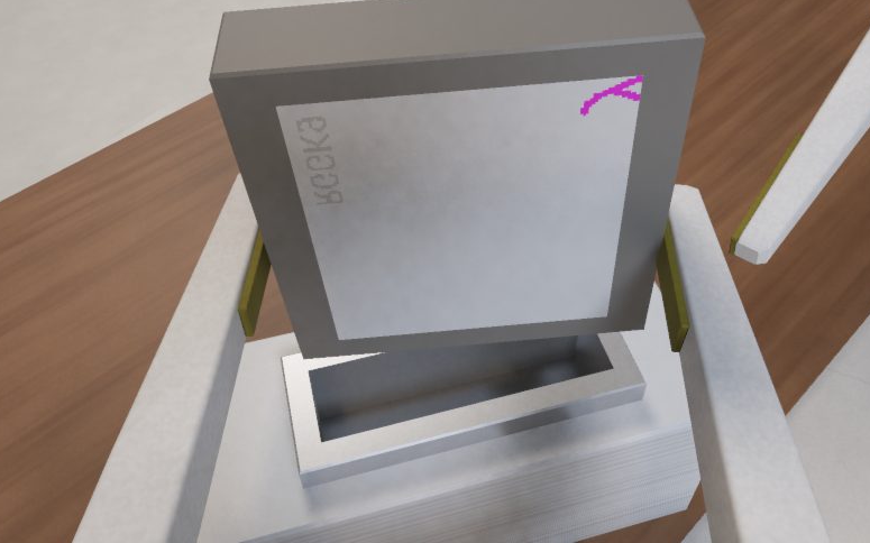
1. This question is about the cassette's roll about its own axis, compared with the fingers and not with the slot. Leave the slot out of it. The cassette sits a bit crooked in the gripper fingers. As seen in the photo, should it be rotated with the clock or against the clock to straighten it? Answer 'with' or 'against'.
with
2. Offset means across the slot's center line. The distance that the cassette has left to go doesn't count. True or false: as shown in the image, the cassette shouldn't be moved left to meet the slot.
False
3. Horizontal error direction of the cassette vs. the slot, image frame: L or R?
R
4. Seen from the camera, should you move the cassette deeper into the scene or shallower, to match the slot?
Deeper
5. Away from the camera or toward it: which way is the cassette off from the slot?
toward
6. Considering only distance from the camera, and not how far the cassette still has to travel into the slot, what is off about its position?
It is too close to the camera
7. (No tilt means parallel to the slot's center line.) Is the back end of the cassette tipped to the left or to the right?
left
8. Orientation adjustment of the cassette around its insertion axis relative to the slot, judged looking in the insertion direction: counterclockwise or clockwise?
counterclockwise
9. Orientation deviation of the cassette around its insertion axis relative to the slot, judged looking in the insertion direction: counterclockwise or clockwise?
clockwise
